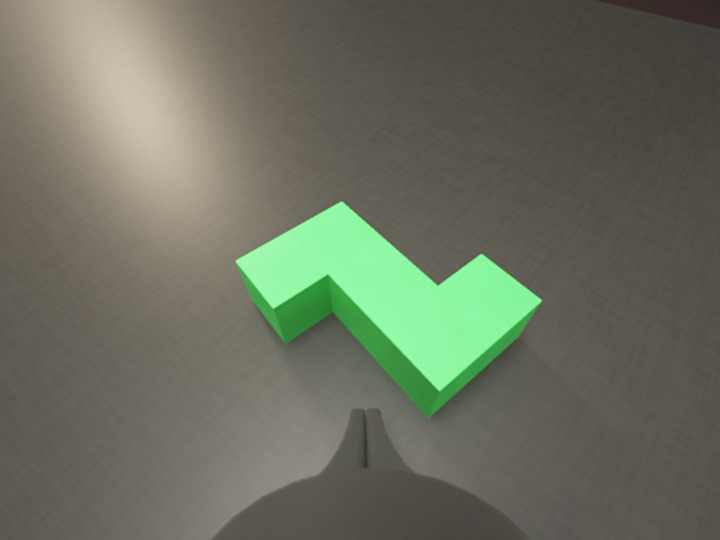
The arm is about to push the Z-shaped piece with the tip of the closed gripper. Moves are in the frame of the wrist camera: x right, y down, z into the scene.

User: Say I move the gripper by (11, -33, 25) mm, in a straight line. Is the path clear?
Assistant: No

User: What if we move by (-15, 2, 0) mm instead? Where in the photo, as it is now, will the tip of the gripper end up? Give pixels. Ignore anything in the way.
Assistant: (323, 437)

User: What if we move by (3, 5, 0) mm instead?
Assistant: (375, 443)
